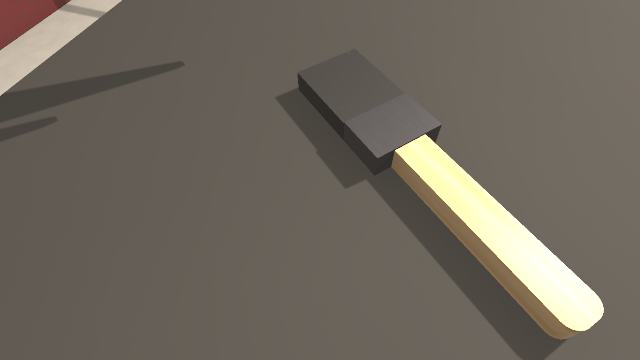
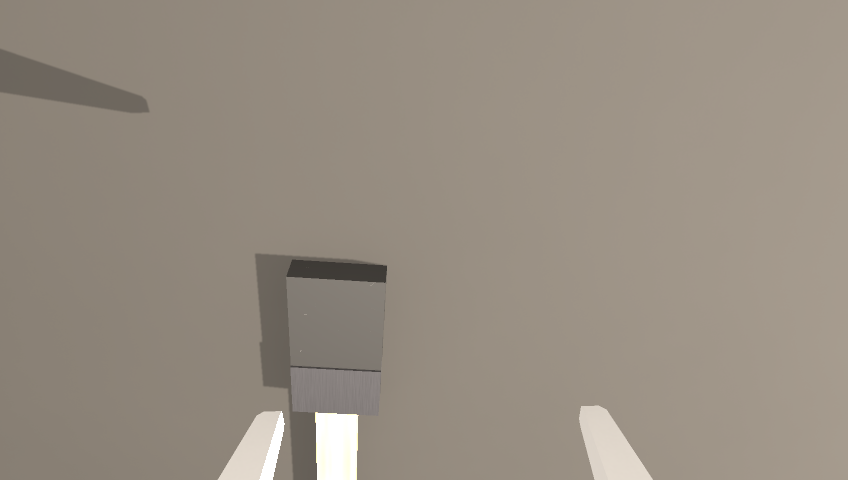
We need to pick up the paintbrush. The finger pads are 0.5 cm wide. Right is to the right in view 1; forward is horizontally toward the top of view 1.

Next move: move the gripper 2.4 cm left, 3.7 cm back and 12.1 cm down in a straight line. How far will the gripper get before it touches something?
About 11.5 cm
